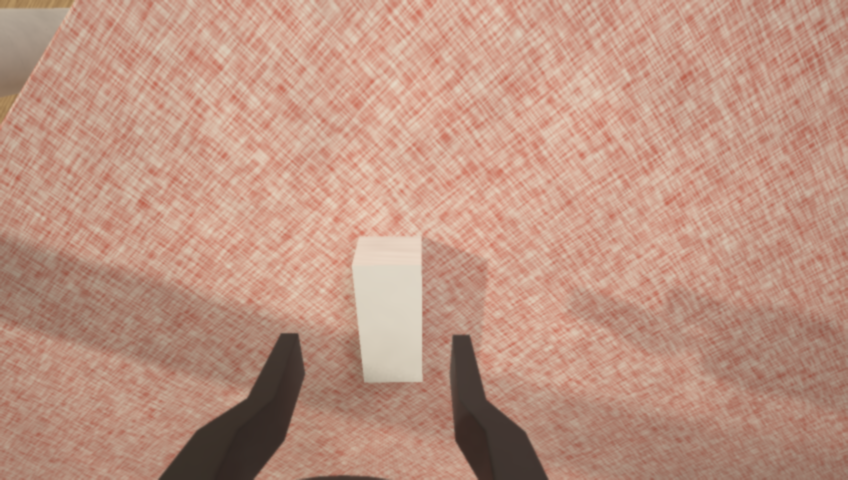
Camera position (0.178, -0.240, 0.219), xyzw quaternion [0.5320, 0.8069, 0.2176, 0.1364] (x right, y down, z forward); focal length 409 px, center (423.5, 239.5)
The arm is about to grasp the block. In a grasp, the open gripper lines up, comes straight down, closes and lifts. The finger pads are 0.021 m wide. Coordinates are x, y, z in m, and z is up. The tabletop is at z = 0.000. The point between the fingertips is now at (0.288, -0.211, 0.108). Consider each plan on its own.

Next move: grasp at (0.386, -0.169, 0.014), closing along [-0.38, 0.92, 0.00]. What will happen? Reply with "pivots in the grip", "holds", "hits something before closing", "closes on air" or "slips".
holds

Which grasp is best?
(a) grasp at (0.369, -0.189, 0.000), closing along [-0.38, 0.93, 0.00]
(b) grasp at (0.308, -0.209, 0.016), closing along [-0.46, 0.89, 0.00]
(b)

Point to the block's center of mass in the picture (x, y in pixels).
(391, 311)

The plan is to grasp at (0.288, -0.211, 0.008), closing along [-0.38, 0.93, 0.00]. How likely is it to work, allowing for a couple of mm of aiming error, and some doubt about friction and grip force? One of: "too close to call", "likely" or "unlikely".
unlikely

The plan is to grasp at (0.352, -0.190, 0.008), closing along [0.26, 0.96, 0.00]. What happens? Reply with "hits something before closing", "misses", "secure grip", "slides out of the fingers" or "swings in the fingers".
hits something before closing

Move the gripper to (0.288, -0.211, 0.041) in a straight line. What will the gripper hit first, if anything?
Nothing

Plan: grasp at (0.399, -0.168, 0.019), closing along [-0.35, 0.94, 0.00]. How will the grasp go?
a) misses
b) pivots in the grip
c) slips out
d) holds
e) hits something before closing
a

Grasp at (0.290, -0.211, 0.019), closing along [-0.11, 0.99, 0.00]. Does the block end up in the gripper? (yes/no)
no

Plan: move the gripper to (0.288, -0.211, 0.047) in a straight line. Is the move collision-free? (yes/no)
yes

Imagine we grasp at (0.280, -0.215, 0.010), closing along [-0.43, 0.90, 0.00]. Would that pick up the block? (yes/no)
no
